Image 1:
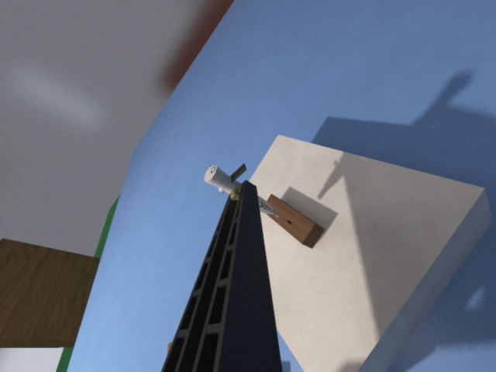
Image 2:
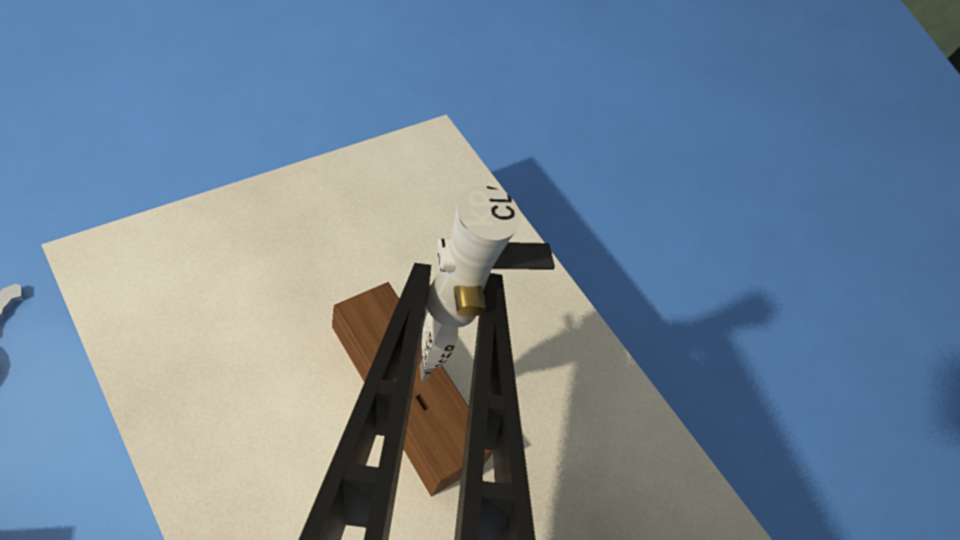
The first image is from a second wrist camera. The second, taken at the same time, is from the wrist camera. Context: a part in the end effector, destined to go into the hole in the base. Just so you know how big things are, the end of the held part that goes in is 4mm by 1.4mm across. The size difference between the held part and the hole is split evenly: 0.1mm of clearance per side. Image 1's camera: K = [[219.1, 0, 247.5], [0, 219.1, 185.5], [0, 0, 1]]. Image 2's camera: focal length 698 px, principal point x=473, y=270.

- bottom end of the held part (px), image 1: x=277, y=215
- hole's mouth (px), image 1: x=289, y=222
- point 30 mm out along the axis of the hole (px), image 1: x=260, y=206
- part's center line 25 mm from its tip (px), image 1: x=253, y=199
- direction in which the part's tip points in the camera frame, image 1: [0.69, 0.46, 0.56]
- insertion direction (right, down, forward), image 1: [0.71, 0.41, 0.57]
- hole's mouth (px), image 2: x=422, y=402
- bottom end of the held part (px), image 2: x=423, y=373
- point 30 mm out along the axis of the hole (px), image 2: x=443, y=346
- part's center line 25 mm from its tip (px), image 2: x=445, y=319
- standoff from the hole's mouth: 10.5 mm
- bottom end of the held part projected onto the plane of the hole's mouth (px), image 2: x=416, y=391
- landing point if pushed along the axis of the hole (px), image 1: x=287, y=219

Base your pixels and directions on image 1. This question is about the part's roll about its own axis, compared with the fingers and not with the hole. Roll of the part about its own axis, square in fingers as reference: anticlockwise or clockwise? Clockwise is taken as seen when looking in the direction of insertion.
anticlockwise

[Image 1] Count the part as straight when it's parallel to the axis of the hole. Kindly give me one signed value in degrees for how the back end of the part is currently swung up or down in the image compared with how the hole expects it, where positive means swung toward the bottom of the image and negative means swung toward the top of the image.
-3°

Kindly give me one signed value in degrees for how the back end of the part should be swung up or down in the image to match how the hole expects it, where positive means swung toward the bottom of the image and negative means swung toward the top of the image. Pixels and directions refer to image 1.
+3°

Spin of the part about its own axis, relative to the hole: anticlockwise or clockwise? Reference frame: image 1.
clockwise

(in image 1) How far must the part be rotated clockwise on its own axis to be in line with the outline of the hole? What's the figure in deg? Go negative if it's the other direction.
-25

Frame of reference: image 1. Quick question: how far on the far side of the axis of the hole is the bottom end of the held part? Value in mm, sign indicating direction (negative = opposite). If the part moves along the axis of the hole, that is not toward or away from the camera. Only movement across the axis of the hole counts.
2.9

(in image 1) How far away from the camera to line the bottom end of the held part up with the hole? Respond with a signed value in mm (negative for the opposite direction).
-2.9

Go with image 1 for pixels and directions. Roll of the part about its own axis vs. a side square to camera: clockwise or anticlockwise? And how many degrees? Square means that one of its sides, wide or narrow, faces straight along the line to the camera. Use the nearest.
Hard to tell from this view: probably between 62 degrees clockwise and 8 degrees clockwise. A closer look or another angle would help.
